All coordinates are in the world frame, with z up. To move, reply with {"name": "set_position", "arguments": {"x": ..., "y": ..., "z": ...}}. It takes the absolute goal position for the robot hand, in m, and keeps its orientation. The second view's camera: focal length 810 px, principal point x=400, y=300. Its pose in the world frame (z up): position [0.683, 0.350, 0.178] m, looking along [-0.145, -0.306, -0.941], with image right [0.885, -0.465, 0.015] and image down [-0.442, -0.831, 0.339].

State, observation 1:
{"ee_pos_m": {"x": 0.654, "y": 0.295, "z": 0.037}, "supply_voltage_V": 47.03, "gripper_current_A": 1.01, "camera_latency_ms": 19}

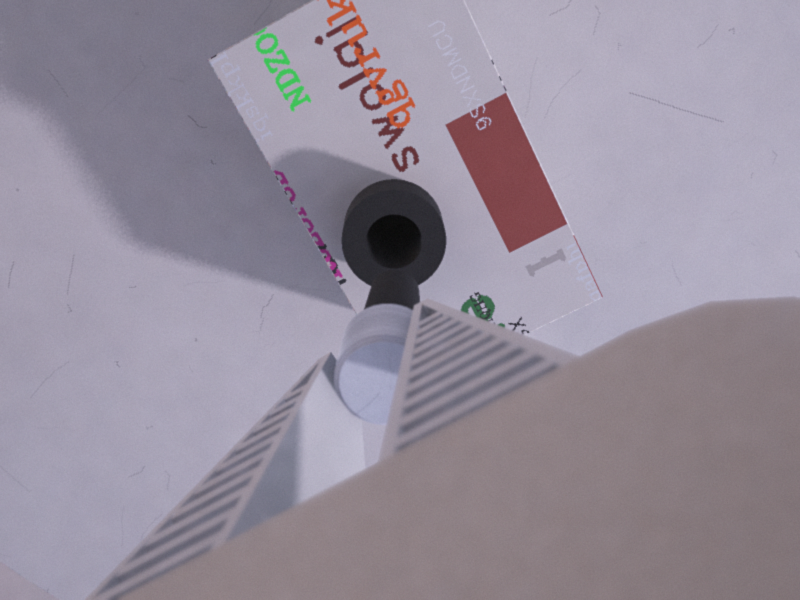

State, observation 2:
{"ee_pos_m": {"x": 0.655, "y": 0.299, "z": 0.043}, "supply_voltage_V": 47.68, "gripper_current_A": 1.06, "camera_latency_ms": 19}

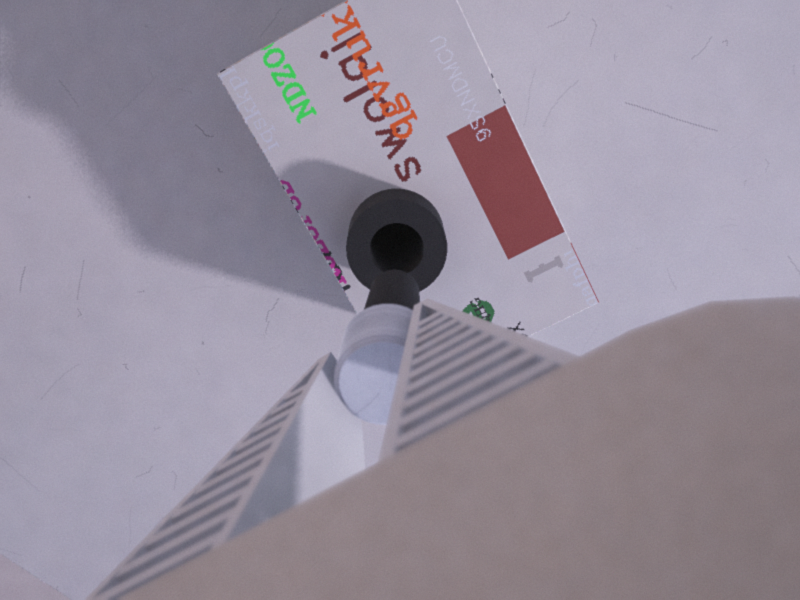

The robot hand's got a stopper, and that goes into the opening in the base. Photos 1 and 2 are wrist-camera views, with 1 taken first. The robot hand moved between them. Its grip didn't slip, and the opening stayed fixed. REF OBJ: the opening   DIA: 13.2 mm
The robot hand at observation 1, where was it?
{"x": 0.654, "y": 0.295, "z": 0.037}
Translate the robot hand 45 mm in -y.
{"name": "set_position", "arguments": {"x": 0.655, "y": 0.254, "z": 0.043}}
